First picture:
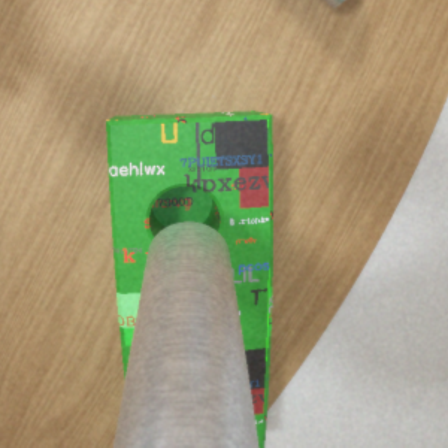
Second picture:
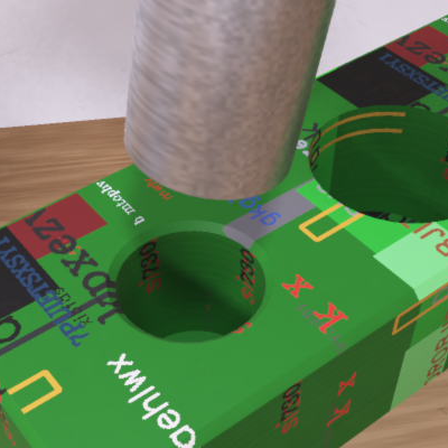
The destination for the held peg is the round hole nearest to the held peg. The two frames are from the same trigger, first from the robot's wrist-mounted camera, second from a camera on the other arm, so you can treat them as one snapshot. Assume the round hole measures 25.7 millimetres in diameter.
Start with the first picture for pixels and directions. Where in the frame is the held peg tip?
(188, 258)
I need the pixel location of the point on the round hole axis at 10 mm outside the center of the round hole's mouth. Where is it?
(186, 229)
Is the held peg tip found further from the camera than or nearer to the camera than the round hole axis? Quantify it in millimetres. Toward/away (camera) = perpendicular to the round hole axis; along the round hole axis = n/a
Further, 4 mm
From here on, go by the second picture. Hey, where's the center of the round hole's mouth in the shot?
(190, 277)
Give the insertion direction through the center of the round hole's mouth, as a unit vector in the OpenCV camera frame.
[0.01, 0.67, 0.75]
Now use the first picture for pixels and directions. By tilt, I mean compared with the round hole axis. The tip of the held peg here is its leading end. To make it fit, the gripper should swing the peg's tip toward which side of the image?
Left
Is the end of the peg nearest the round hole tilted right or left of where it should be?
right
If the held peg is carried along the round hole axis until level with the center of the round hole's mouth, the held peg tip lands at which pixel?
(184, 233)
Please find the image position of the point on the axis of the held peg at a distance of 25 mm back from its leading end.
(188, 304)
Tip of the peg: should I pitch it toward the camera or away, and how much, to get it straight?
Away, 9°
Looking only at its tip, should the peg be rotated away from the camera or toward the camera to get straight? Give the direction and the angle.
Away from the camera, 9°
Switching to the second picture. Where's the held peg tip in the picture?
(208, 145)
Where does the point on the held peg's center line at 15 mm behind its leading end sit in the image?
(225, 54)
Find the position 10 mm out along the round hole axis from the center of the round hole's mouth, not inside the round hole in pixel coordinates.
(188, 235)
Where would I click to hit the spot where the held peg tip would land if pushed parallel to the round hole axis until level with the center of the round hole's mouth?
(210, 266)
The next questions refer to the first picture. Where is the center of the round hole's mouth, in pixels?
(184, 221)
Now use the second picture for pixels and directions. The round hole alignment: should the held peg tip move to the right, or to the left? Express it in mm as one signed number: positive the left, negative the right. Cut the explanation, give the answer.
4
